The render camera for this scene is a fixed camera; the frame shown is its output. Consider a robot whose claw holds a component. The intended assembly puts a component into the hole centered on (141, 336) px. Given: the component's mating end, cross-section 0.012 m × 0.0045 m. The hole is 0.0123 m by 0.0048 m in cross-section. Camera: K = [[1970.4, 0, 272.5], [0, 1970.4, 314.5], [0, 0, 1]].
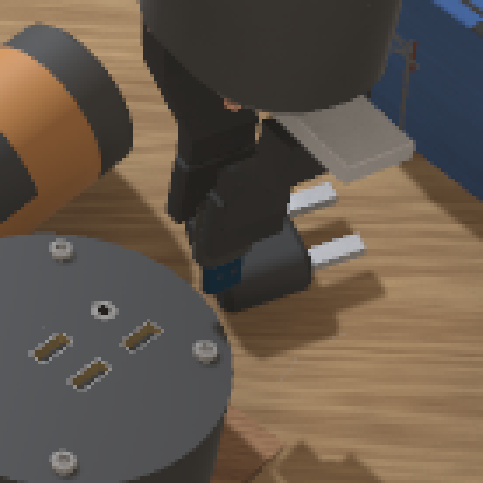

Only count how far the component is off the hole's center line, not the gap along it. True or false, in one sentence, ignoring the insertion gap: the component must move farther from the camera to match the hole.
False, it must not move farther from the camera.
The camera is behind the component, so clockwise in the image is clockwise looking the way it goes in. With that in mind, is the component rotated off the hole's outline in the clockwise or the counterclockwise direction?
It's rotated off in the clockwise direction.
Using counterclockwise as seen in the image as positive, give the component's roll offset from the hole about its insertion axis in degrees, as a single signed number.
-14
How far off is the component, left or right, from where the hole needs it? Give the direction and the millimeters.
19.7 mm right
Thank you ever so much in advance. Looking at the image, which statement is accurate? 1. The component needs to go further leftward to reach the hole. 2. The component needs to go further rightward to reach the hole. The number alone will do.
1
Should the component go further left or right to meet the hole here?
left
